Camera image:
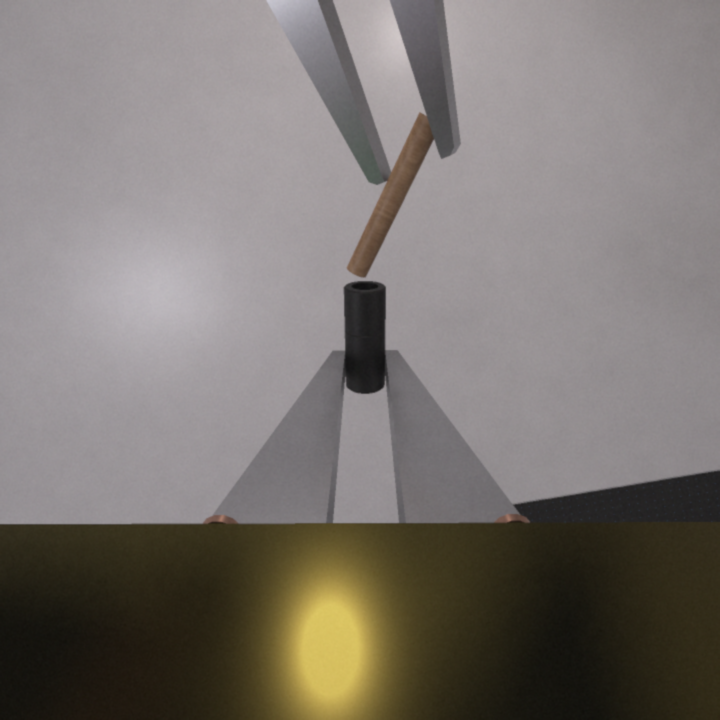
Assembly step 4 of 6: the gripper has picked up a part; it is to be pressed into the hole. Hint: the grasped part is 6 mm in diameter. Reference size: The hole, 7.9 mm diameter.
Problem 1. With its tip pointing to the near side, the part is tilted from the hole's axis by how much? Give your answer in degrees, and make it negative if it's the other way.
-6

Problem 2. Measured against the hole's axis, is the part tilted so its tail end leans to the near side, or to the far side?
Near side

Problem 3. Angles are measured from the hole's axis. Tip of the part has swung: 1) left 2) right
1

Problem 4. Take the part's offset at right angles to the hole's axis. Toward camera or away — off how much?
5 mm toward the camera.

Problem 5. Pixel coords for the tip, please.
[356, 271]

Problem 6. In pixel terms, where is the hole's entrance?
[364, 286]

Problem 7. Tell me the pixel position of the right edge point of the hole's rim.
[378, 286]

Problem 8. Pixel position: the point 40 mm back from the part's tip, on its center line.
[426, 127]

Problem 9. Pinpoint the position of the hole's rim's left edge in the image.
[351, 286]

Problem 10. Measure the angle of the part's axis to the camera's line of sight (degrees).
72 degrees

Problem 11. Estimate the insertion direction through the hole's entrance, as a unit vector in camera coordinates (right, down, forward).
[0.01, 0.91, 0.42]

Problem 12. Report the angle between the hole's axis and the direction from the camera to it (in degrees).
74 degrees

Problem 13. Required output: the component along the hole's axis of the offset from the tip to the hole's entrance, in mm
5 mm

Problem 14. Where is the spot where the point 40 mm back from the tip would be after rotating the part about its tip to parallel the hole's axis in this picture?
[354, 109]

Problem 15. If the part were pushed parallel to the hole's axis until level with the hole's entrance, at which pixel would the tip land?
[356, 290]
